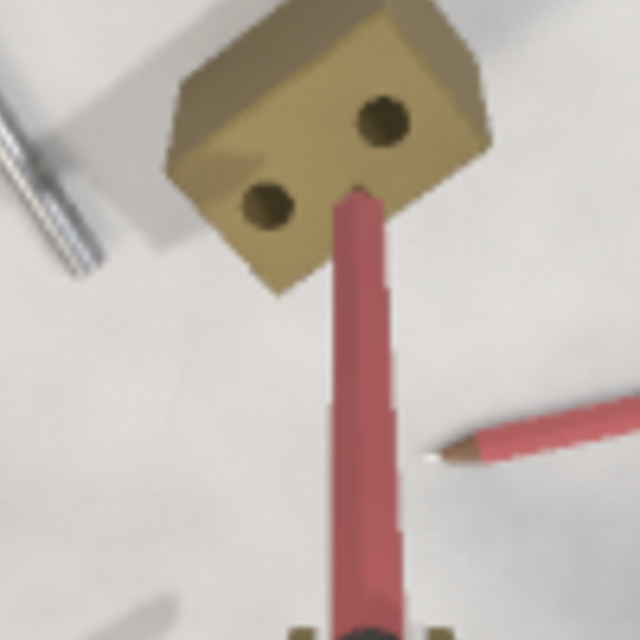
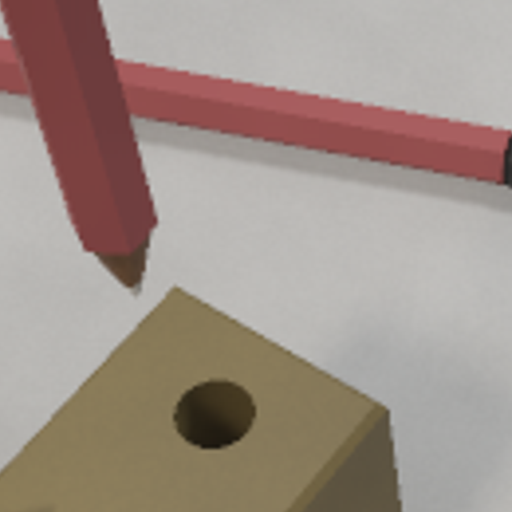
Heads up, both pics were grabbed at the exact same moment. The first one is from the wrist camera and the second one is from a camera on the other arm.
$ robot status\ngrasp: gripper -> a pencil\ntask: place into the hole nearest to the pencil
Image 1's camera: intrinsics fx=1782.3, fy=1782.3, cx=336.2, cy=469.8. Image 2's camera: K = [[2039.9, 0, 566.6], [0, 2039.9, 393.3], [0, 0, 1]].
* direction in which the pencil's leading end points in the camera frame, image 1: [0.00, -0.55, 0.84]
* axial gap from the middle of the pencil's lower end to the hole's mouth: 2.39 cm
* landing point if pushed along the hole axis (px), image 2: (175, 423)
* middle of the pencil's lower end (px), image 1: (358, 183)
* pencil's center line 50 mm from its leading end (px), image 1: (362, 349)
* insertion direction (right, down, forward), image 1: [0.00, -0.55, 0.84]
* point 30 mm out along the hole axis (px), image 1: (387, 202)
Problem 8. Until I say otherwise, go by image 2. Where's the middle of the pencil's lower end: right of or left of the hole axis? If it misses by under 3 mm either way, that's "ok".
left
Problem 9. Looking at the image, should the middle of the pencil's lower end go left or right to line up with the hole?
right
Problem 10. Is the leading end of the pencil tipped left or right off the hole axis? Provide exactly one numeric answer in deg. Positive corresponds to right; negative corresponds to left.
0
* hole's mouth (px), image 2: (214, 414)
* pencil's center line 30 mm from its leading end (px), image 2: (74, 87)
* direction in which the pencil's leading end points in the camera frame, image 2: [0.00, 0.54, 0.84]
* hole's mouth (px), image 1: (383, 122)
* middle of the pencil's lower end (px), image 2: (136, 293)
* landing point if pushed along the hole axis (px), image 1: (356, 121)
